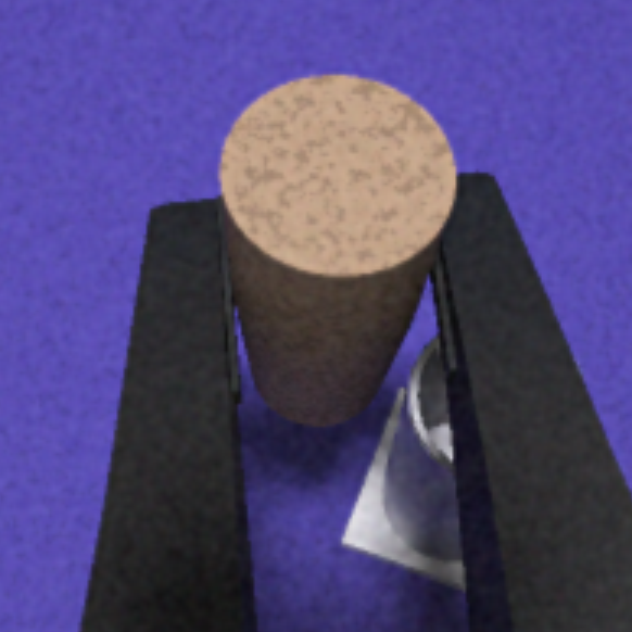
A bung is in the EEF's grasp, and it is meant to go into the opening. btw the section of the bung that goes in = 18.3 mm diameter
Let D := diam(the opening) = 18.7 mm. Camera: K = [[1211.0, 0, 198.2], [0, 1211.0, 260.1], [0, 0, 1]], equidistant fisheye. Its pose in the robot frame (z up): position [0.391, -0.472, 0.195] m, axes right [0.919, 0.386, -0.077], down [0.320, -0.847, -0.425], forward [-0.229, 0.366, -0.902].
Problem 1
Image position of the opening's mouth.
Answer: (498,397)
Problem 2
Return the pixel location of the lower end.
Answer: (317,363)
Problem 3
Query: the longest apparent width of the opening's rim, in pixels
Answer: 162 px
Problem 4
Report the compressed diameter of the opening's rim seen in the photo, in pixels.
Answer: 152 px
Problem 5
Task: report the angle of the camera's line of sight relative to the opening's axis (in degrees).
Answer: 20.8 degrees
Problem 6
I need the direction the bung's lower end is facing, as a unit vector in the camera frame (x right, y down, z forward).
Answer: [0.04, 0.47, 0.88]
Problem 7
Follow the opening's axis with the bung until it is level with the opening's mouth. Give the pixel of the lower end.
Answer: (317,376)
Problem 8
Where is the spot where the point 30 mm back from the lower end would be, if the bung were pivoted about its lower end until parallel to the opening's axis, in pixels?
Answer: (322,244)
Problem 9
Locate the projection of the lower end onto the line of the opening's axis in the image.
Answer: (504,384)
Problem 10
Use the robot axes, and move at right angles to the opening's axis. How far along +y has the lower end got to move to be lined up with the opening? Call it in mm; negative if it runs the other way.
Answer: 5
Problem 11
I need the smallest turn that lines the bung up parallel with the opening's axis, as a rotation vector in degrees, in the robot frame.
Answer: [3, -1, 0]
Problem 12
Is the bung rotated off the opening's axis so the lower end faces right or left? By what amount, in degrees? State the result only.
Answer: Left, 1.0 degrees
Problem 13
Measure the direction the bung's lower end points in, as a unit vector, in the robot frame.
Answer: [-0.01, -0.06, -1.00]
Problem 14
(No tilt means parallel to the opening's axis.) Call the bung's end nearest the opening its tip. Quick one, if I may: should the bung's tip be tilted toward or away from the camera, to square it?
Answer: Away
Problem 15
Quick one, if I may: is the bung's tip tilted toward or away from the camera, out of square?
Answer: Toward
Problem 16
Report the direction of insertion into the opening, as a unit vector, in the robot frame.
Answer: [0.00, 0.00, -1.00]
